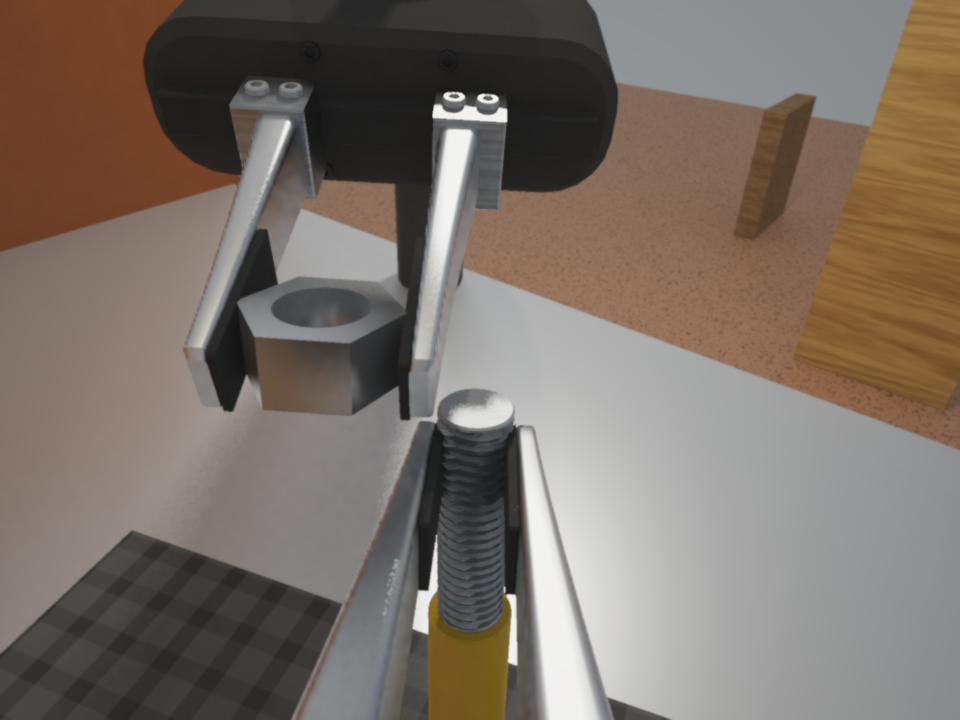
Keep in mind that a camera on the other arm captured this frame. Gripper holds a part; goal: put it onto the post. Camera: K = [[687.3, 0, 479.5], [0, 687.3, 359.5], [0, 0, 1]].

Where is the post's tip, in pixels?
[476, 407]
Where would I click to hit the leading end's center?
[325, 375]
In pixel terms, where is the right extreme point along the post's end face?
[512, 406]
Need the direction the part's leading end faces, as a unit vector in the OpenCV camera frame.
[-0.06, 0.88, 0.47]
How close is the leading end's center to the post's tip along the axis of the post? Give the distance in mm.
10.8 mm
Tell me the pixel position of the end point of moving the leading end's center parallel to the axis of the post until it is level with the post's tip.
[330, 425]
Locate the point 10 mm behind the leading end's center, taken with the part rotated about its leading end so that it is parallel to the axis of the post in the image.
[321, 325]
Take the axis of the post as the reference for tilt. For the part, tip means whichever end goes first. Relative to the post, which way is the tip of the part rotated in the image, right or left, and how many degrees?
Left, 2 degrees
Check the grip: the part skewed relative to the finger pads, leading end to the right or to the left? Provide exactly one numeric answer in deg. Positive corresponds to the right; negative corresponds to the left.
0
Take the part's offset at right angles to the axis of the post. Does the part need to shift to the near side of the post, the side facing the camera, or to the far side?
far
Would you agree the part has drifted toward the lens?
Yes
